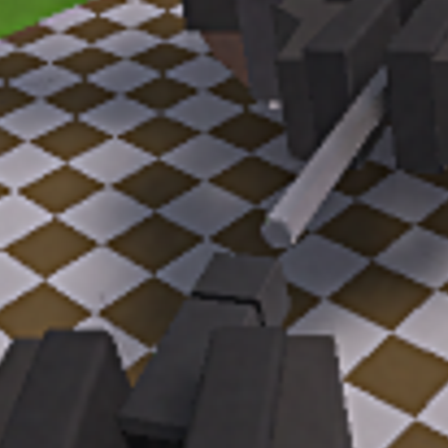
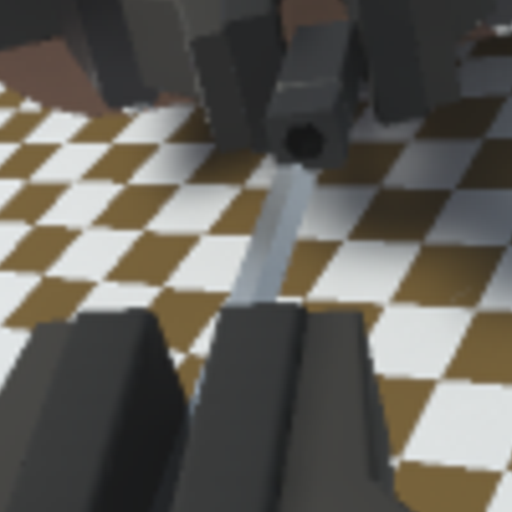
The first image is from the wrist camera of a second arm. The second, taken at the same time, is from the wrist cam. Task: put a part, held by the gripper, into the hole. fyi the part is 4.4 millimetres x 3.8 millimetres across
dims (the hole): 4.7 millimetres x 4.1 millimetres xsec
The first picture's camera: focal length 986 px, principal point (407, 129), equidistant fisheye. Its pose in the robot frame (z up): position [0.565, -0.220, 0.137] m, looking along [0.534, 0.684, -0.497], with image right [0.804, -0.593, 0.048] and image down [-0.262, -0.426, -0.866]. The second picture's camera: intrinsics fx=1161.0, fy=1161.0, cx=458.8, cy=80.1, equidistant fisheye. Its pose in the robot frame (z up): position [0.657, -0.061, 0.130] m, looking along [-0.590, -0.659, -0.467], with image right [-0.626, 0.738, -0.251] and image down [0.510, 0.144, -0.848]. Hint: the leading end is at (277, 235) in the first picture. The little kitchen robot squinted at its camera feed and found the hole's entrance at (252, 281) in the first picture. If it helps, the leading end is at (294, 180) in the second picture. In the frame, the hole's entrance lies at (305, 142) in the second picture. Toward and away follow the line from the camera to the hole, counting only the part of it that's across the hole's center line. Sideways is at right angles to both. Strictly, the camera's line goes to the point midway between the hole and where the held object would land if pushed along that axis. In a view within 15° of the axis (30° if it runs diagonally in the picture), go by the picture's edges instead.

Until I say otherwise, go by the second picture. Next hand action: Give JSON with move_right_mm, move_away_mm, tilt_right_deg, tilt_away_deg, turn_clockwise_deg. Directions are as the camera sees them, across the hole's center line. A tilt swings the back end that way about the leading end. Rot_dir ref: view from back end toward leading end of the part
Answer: {"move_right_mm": 0.1, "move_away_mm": 0.1, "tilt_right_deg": 3, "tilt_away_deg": -4, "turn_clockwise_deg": 4}

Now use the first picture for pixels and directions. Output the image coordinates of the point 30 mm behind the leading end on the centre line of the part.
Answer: (369, 107)

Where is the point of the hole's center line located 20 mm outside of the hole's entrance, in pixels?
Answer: (311, 173)

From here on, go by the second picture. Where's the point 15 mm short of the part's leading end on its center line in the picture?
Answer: (260, 276)

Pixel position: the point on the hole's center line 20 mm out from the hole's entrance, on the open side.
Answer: (276, 253)

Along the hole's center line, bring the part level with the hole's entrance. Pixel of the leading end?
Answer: (304, 141)

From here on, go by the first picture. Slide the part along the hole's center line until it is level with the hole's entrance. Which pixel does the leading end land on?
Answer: (252, 280)
